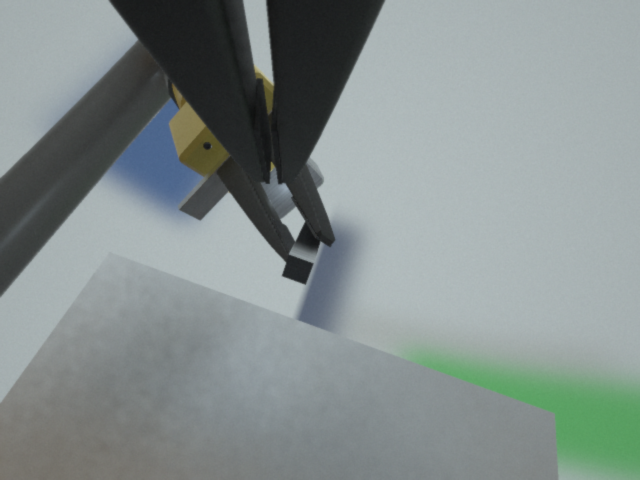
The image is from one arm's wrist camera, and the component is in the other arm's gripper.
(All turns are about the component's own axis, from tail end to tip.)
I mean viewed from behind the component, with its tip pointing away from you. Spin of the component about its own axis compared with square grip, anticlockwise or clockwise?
clockwise
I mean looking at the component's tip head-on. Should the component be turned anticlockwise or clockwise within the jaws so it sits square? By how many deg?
27° clockwise
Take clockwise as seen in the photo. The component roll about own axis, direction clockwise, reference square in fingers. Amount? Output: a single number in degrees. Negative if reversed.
-27
